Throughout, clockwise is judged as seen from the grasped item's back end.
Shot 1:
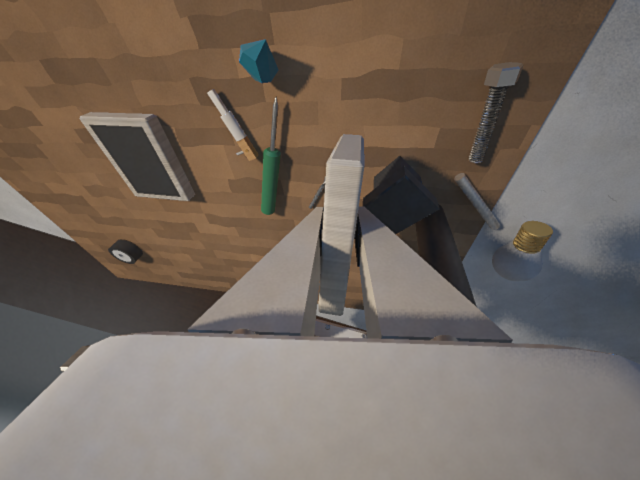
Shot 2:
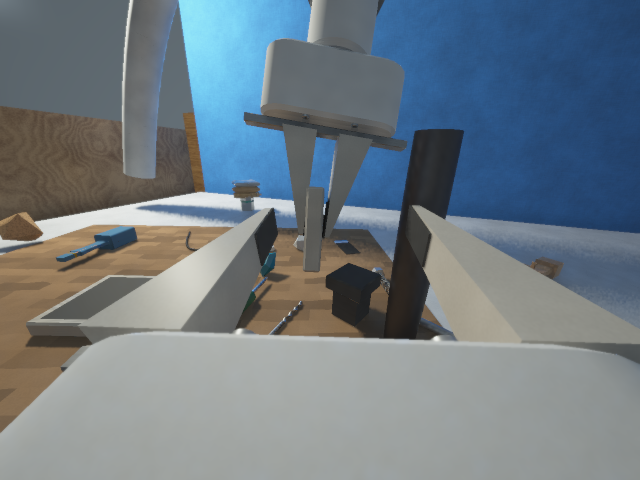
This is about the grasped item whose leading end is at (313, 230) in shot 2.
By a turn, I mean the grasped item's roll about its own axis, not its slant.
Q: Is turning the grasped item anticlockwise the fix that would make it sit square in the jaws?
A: yes
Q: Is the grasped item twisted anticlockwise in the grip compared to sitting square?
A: no
